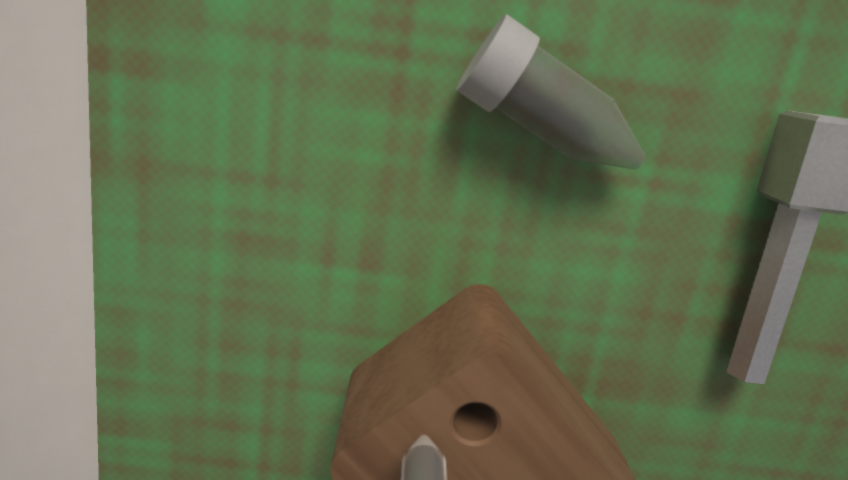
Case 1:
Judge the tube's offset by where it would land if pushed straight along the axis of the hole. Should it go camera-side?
Yes.
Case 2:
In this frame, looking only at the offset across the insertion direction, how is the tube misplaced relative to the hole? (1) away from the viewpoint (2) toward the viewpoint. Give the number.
1
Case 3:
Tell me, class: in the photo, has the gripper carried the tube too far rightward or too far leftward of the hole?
It has carried it too far leftward.
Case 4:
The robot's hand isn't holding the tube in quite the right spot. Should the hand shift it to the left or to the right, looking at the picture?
It should shift it to the right.
